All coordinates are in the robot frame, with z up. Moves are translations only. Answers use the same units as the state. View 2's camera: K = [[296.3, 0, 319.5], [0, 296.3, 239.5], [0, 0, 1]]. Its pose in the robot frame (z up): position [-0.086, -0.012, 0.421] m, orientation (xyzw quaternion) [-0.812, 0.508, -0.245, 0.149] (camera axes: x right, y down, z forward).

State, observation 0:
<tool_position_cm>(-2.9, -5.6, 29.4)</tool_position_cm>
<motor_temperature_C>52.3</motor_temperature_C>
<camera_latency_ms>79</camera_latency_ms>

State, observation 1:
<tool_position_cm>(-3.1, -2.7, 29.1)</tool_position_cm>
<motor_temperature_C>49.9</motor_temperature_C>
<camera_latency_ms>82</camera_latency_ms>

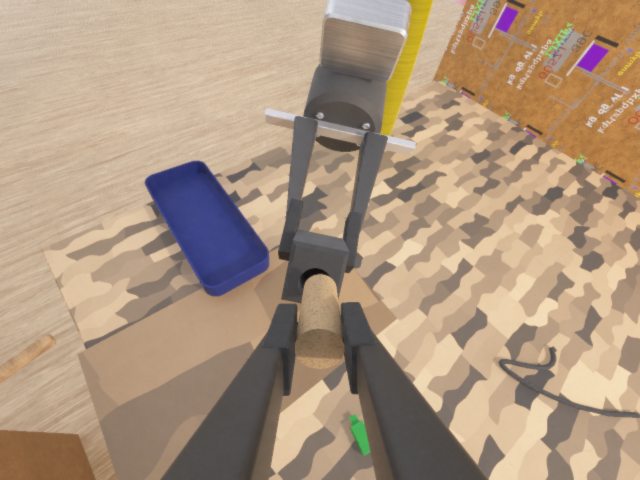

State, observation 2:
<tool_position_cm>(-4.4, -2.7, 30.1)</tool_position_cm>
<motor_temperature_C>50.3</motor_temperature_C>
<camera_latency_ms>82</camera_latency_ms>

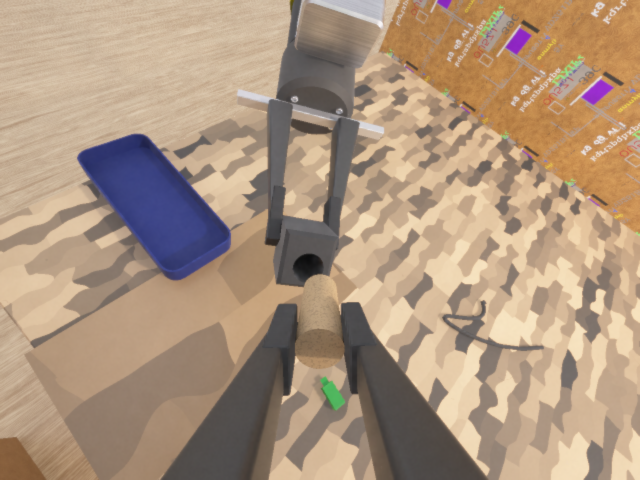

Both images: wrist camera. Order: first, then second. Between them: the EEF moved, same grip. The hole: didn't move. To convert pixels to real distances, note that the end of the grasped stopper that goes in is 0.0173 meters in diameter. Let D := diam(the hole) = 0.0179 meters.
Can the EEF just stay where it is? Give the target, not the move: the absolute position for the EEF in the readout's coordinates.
(-4.4, -2.7, 30.1)

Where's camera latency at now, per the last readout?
82 ms
